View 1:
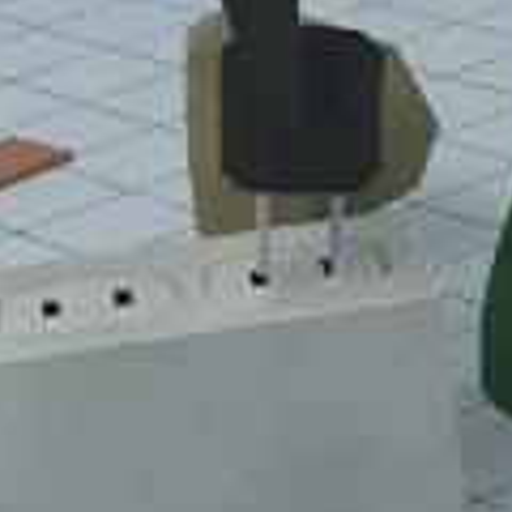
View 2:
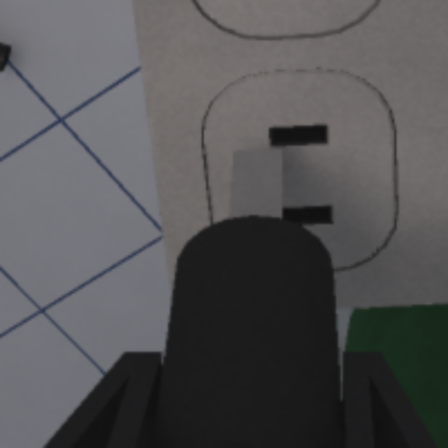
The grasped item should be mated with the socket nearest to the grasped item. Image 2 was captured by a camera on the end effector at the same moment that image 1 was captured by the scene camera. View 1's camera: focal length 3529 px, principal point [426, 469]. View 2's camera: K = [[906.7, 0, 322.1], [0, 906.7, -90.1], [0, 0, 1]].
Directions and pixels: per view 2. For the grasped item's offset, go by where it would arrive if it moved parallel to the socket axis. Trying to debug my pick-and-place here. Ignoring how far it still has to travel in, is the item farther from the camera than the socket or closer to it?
Farther

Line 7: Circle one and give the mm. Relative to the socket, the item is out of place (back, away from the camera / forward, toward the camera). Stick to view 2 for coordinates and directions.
Back, away from the camera, 0.8 mm

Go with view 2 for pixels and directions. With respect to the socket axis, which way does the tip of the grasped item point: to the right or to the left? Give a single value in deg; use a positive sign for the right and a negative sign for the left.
-1.9

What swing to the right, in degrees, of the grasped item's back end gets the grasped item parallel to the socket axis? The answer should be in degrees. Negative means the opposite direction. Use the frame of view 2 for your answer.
-1.9

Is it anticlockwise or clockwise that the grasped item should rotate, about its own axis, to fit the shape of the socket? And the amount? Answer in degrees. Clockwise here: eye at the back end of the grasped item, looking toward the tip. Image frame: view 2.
3.1 degrees anticlockwise

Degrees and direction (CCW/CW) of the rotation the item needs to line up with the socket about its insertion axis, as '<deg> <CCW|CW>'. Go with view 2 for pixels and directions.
3.1 CCW

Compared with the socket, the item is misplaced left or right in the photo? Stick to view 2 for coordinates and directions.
Left

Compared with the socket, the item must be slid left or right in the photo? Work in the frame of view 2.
Right

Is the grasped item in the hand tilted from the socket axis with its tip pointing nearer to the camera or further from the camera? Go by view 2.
nearer

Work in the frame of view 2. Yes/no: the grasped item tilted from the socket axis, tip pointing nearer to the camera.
yes
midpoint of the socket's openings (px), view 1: [295, 272]
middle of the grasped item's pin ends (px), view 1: [298, 270]
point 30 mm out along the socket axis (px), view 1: [275, 109]
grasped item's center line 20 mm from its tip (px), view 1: [300, 160]
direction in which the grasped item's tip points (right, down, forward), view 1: [-0.03, 0.93, 0.37]
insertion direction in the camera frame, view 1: [0.10, 0.91, 0.40]
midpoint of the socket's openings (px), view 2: [301, 176]
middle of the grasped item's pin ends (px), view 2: [259, 190]
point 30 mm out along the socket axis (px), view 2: [299, 349]
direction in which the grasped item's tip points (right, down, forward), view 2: [-0.04, -0.44, 0.90]
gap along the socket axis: 2.2 mm
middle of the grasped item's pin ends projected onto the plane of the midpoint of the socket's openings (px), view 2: [260, 179]
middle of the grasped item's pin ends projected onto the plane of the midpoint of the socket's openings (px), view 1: [300, 283]
